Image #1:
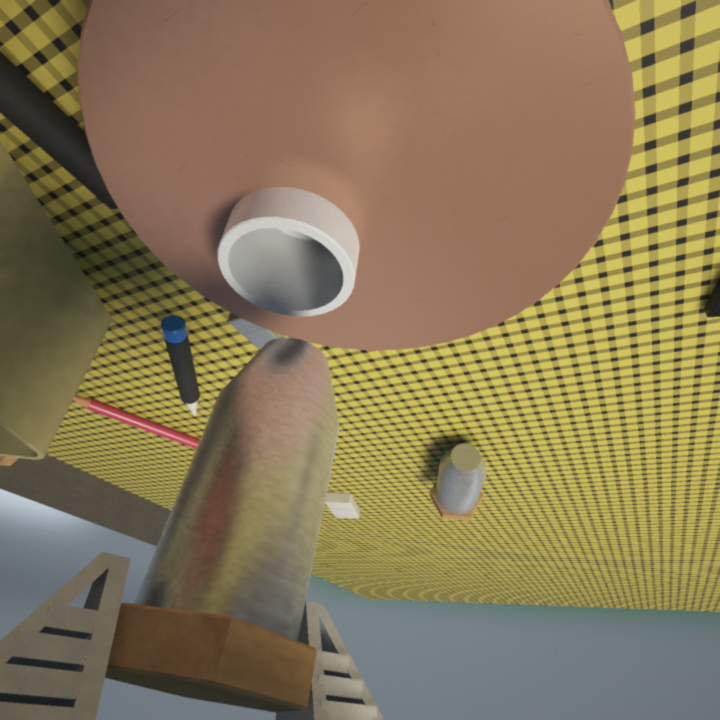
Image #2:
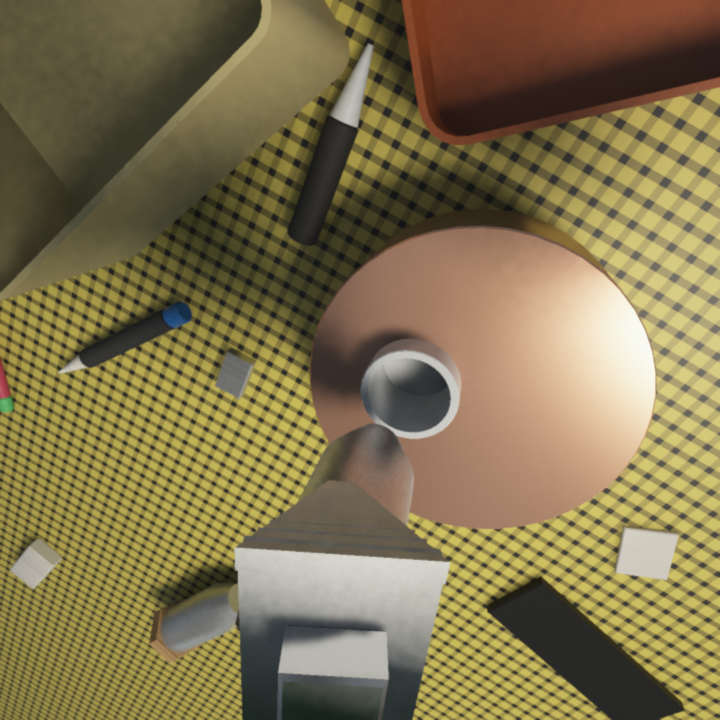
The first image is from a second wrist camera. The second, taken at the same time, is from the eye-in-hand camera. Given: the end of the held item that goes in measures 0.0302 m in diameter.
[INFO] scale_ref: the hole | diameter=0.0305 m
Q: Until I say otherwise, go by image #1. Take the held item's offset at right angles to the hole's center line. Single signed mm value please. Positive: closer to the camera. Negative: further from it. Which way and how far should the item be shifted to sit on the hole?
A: 12.1
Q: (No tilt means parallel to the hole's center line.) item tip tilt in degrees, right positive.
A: 3
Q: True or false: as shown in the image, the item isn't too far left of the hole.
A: True
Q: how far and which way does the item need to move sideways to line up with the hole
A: 7.5 mm left
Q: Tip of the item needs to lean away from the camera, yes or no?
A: No
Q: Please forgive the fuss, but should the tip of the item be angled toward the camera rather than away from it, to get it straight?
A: Yes
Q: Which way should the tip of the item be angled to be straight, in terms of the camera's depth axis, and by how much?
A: Toward the camera, 5°
